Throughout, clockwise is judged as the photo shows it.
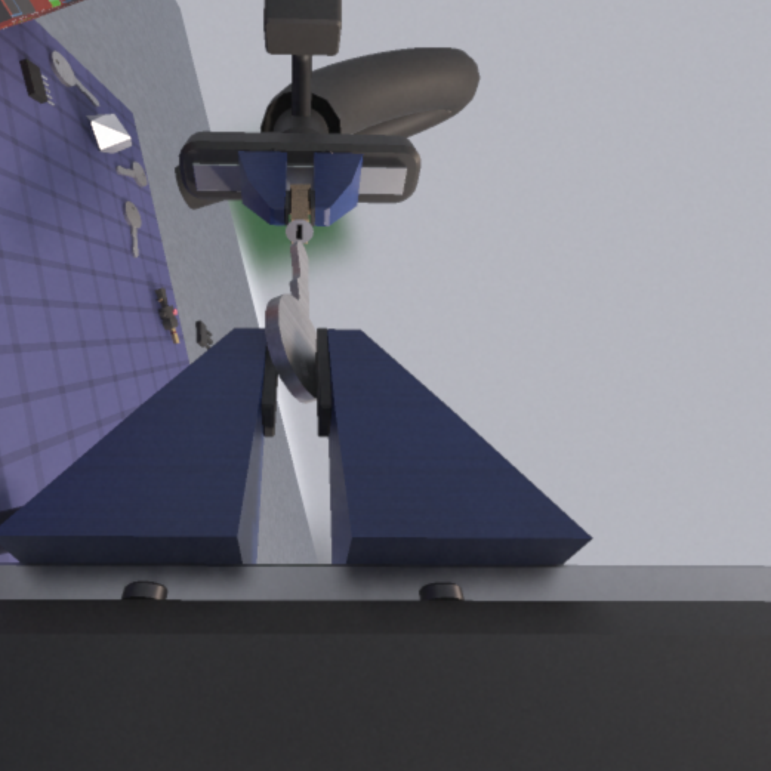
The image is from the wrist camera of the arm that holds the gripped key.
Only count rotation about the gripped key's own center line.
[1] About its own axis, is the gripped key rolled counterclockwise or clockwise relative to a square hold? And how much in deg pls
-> 27.7° counterclockwise
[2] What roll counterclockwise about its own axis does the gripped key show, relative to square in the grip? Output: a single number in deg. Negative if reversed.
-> 27.7
